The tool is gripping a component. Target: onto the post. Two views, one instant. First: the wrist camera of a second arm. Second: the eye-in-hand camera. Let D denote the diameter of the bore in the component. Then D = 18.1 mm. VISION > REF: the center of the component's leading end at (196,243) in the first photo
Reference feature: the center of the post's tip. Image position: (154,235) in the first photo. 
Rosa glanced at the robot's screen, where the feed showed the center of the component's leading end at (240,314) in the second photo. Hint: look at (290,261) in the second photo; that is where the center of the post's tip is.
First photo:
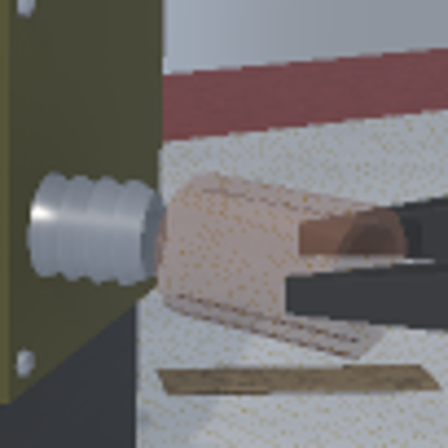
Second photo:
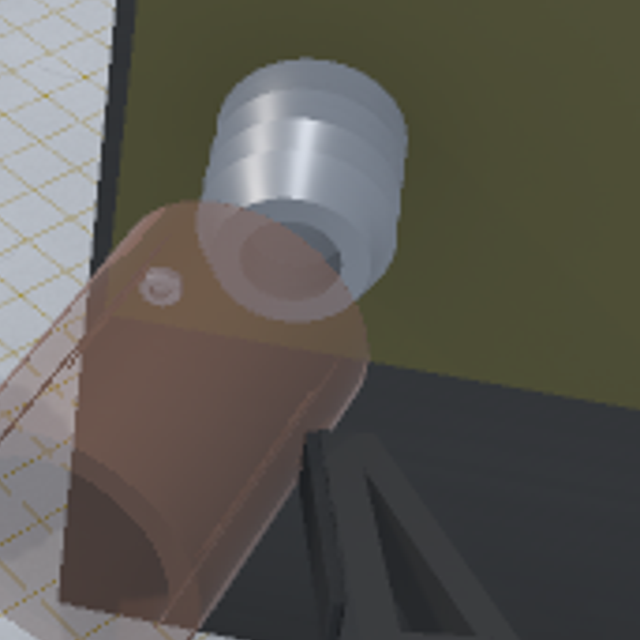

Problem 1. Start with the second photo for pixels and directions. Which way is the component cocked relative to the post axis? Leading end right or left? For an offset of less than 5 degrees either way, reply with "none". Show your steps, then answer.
Leading end at (240,314)
30 mm back along its center line: (67,544)
If it were straight, that would be at (191,576)
The difference has a component of 128.8 px left
At about 13.48 px/mm, that's 128.8 / 13.48 = 9.6 mm
Its back end leans asin(9.6 / 30) = 19° that way, so its leading end points right
=> Right

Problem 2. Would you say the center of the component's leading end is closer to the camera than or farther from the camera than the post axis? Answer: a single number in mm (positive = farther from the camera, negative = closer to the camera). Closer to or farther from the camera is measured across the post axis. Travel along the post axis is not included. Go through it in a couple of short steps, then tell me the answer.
The second photo: leading end at (240,314), post at (290,261)
The first photo: leading end at (196,243), post at (154,235)
Let g be the gap along the axis, d the offset away from the second photo's camera, and s the offset to the right in the second photo
s ≈ -3.4 mm
In the second photo it looks 5.1 mm out along the axis: 0.63 g + 0.77 d + 0.01 s = 5.1
In the first photo it looks 6.8 mm out along the axis: 0.95 g + 0.07 d + 0.29 s = 6.8
Solving: g = 8.2 mm, d = 0.0 mm
=> 0.0

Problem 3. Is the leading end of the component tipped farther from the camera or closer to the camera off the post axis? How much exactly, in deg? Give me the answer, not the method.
Closer, 2 degrees
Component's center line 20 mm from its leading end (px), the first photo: (303,268)
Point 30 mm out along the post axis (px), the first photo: (337,252)
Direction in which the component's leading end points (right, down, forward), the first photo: [-0.72, -0.20, 0.66]
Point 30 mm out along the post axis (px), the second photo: (249,507)
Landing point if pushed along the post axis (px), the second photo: (252,253)
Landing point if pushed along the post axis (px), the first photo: (147,238)
